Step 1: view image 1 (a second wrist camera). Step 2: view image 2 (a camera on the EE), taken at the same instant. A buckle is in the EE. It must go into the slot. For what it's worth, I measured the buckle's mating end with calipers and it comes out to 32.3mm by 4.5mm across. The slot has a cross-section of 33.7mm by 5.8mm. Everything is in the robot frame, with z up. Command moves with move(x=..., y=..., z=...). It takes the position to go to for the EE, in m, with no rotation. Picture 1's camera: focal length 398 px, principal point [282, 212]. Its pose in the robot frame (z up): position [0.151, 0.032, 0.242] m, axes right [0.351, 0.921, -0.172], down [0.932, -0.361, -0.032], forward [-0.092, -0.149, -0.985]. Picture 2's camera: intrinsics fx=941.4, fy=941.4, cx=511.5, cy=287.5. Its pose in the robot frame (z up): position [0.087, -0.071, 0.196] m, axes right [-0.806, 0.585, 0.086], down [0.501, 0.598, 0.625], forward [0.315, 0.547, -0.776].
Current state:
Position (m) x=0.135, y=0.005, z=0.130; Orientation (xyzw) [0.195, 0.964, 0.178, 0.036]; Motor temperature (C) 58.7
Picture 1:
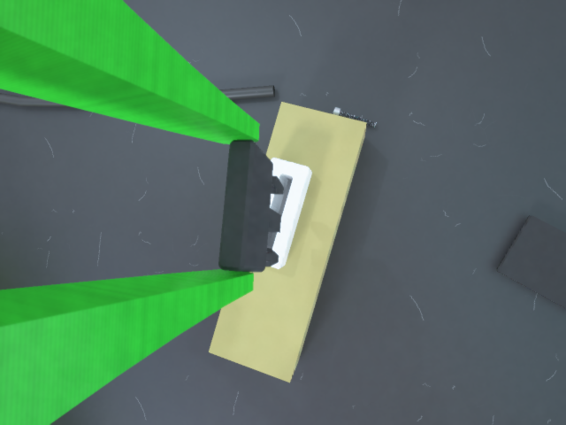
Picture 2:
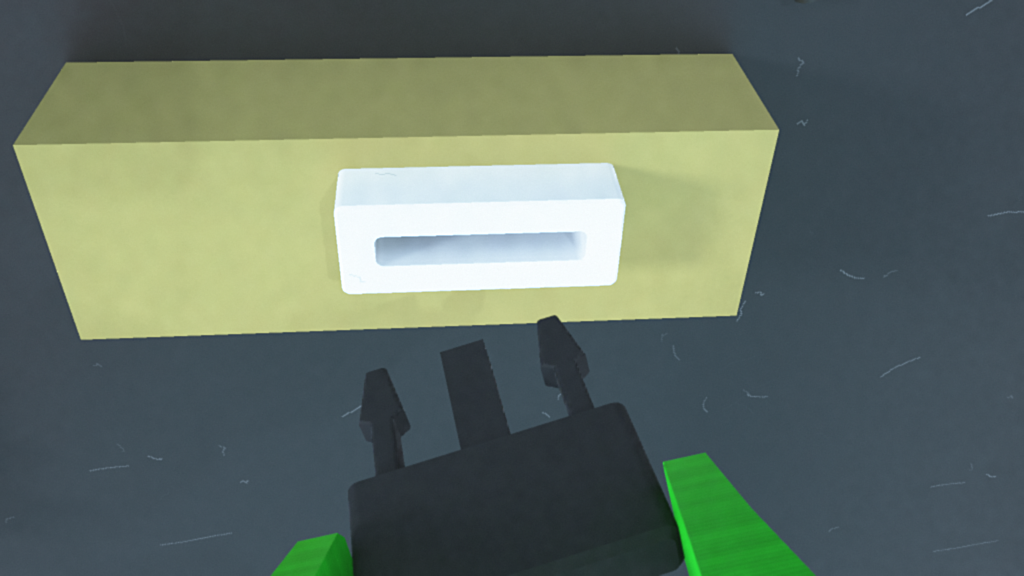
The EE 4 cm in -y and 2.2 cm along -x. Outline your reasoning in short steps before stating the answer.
Now at x=0.135, y=0.005, z=0.130
Move by x=-0.022, y=-0.040, z=0.000
x: 0.135 - 0.022 = 0.113
y: 0.005 - 0.040 = -0.035
z: 0.130 + 0.000 = 0.130
Answer: move(x=0.113, y=-0.035, z=0.130)
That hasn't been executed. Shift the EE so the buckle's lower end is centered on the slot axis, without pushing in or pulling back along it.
move(x=0.129, y=0.003, z=0.130)
